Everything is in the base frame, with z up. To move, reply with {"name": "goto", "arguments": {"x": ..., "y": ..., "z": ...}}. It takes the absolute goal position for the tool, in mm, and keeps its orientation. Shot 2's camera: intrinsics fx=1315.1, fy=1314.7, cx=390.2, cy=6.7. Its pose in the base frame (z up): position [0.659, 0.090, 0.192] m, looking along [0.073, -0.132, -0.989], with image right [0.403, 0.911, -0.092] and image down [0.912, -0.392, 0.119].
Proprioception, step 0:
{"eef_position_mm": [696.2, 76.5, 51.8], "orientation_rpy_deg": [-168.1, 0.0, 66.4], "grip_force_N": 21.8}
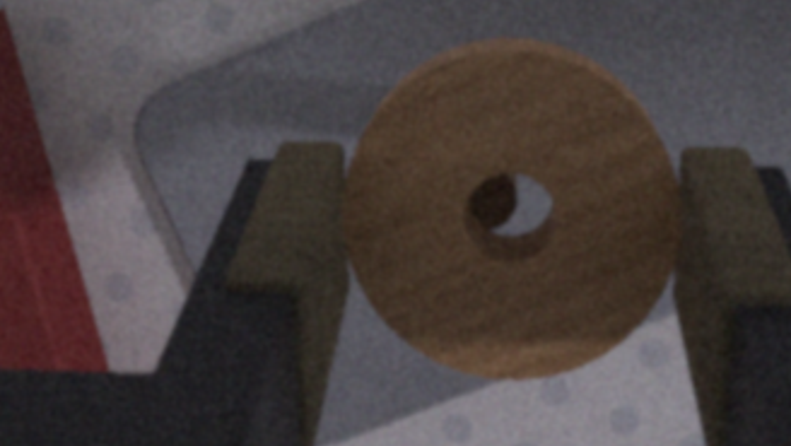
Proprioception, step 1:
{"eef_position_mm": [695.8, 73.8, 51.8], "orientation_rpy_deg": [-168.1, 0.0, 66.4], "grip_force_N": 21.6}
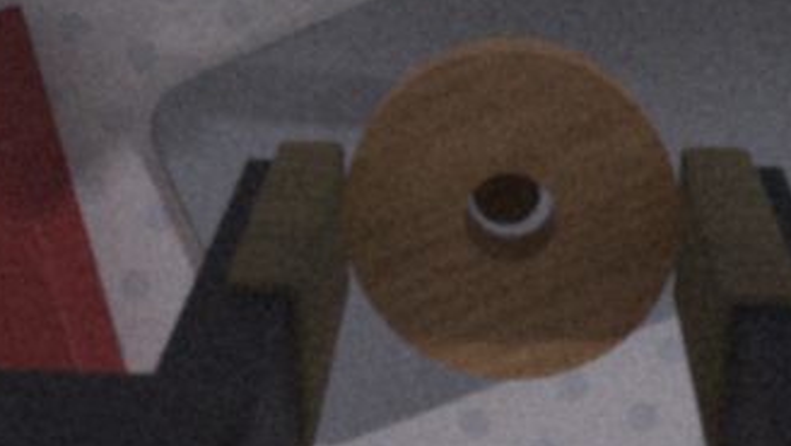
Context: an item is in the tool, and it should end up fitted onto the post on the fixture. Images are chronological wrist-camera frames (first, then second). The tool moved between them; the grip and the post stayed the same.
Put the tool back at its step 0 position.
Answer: {"name": "goto", "arguments": {"x": 696.2, "y": 76.5, "z": 51.8}}

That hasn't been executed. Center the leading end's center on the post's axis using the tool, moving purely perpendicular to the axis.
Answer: {"name": "goto", "arguments": {"x": 695.8, "y": 73.3, "z": 51.8}}

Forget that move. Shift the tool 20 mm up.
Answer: {"name": "goto", "arguments": {"x": 695.8, "y": 73.8, "z": 71.8}}
